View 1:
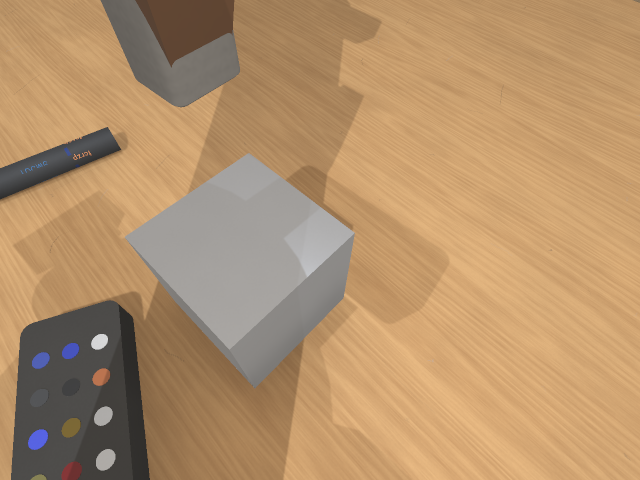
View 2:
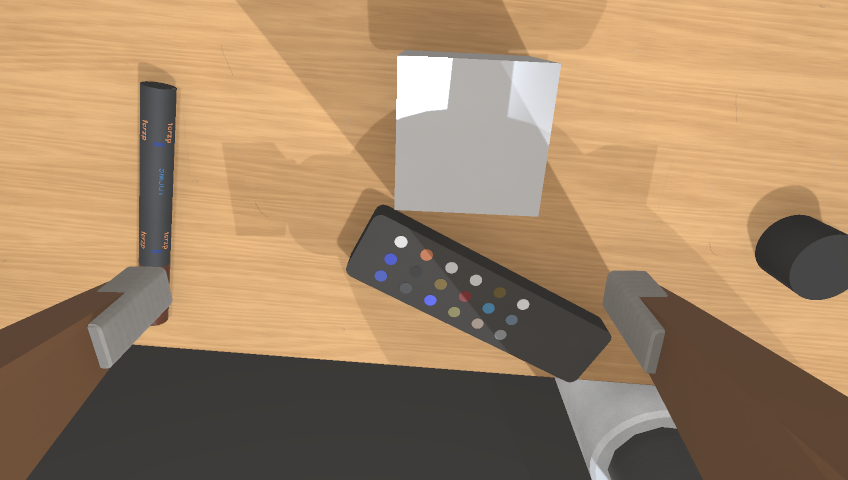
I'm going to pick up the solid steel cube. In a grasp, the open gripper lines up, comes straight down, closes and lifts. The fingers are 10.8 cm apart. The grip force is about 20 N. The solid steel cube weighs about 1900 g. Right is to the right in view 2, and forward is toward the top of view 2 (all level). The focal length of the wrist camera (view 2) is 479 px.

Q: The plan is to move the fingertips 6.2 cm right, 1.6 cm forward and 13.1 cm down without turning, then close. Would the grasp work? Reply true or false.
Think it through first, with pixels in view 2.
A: Open fingertips: (423, 127) and (646, 128)
Their height above the table: 2.1 cm
Way in: a finger hits the solid steel cube at (398, 135).
Answer: false

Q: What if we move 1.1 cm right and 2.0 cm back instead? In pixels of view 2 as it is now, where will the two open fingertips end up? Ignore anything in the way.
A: (228, 352) and (635, 356)

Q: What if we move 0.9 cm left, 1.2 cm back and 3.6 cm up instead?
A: (45, 430) and (611, 436)

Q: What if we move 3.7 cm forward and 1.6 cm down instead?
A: (170, 125) and (604, 127)

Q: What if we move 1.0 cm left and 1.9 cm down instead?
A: (167, 252) and (545, 255)

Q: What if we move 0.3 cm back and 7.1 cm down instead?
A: (262, 203) and (541, 205)

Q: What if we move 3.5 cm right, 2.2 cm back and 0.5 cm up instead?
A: (314, 371) and (735, 375)

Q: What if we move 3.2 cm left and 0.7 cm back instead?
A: (52, 308) and (474, 311)

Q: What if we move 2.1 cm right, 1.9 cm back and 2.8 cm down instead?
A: (290, 296) and (630, 299)
